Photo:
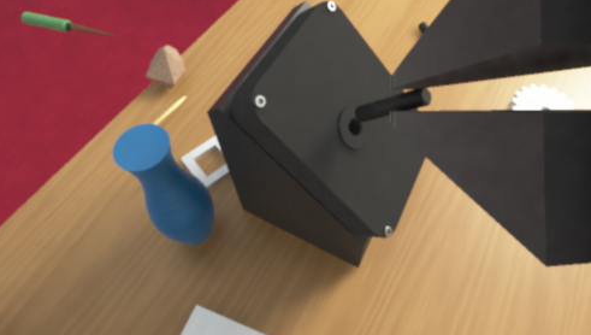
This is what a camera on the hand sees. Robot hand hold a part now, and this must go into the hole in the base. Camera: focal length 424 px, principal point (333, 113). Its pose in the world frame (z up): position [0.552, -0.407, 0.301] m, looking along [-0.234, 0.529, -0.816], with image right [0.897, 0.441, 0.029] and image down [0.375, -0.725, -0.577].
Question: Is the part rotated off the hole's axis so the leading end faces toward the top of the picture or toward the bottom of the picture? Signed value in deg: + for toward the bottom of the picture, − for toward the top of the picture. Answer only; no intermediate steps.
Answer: 4
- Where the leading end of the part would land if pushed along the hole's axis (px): (344, 117)
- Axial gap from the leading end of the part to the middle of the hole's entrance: 10.5 mm
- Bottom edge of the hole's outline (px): (357, 135)
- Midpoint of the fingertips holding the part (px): (402, 100)
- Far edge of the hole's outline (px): (361, 126)

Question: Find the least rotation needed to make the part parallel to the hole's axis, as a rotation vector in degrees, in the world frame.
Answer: [2, 3, -2]

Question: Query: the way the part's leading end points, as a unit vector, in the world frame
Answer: [-0.68, -0.04, -0.73]

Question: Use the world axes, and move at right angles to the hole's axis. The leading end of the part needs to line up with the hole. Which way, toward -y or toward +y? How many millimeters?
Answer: 0.9 mm +y
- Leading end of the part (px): (359, 114)

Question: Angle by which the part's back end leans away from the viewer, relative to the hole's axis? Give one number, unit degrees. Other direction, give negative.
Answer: 0
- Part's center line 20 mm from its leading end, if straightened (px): (392, 108)
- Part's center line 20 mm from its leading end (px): (392, 105)
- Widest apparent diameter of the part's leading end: 13 px
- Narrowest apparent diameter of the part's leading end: 9 px
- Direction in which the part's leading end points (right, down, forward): [-0.65, 0.20, 0.73]
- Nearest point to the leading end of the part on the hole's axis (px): (371, 125)

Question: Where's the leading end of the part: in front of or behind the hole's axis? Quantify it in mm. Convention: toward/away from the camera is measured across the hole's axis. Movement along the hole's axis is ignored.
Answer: 6.3 mm in front

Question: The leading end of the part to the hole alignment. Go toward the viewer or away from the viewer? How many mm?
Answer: 6.3 mm away
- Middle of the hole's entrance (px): (355, 127)
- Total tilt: 4 degrees
